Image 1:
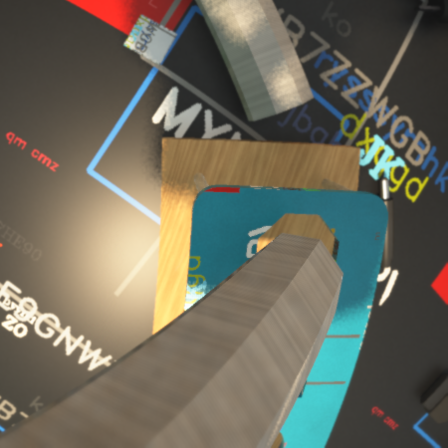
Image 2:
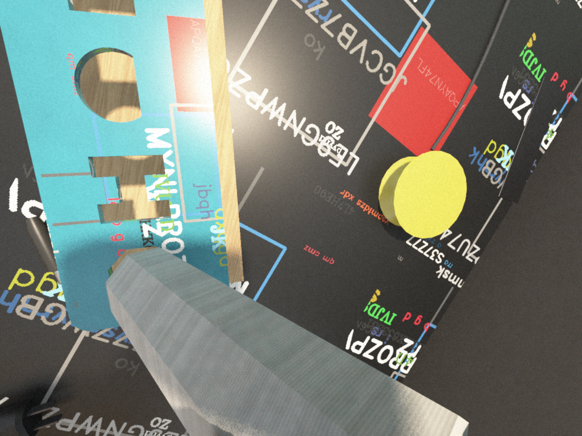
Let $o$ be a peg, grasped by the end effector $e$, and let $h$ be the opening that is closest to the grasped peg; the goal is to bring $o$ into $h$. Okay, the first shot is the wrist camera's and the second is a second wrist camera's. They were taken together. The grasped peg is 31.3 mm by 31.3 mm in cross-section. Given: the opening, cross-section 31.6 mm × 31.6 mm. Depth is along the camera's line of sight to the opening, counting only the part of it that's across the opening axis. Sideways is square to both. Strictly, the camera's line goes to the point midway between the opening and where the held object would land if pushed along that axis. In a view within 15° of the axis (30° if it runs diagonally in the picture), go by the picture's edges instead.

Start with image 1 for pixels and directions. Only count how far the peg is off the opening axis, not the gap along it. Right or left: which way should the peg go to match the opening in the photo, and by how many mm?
Right, 4.9 mm

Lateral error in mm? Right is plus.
-4.9 mm

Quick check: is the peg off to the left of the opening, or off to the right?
It's off to the left.

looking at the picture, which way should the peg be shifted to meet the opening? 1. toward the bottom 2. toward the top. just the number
2

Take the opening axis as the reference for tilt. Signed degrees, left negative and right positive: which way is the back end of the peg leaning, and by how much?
-29°

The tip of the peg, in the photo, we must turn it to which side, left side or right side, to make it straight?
left
